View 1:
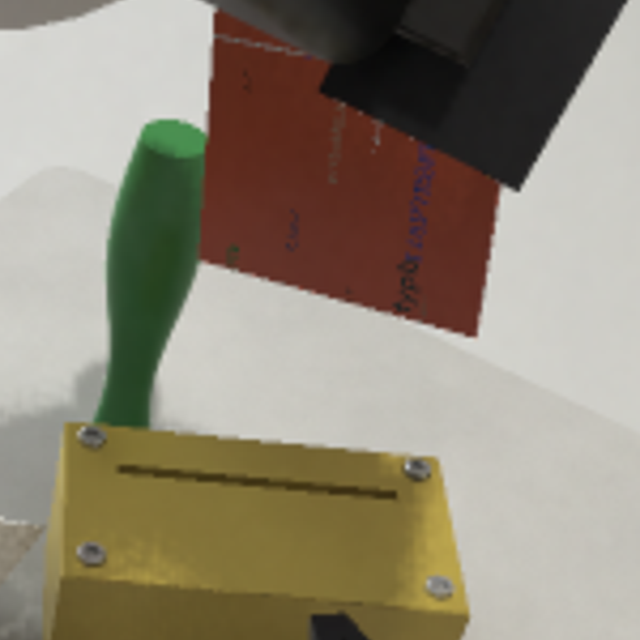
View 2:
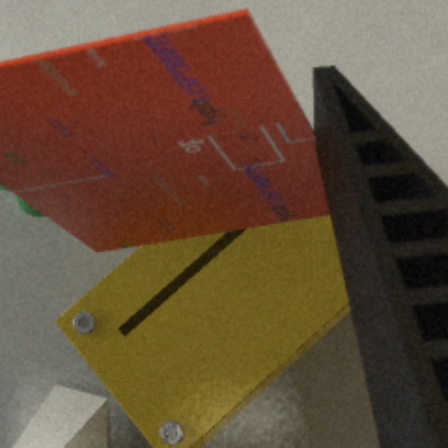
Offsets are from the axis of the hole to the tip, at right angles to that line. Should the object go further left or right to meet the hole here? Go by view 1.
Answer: left
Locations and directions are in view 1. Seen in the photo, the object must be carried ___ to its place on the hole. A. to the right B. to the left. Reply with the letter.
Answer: B
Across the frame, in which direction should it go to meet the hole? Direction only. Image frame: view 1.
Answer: left
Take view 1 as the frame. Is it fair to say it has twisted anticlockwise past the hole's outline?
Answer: No
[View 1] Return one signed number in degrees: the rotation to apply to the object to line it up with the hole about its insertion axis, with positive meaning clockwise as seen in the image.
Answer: -35.1
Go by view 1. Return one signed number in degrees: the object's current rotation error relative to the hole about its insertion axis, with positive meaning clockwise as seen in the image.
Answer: 35.1
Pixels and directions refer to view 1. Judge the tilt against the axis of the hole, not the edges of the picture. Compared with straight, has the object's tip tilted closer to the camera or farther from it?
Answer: Closer to the camera.
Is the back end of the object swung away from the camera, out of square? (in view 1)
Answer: Yes
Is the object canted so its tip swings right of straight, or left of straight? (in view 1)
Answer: Right
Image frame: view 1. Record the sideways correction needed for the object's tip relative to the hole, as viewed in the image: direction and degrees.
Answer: Left, 8.5°
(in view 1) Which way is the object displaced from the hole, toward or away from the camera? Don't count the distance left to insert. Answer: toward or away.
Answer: toward
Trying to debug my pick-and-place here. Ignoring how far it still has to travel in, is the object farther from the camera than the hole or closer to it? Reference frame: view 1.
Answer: Closer
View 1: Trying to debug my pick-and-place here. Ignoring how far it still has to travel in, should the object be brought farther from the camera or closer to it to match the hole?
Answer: Farther
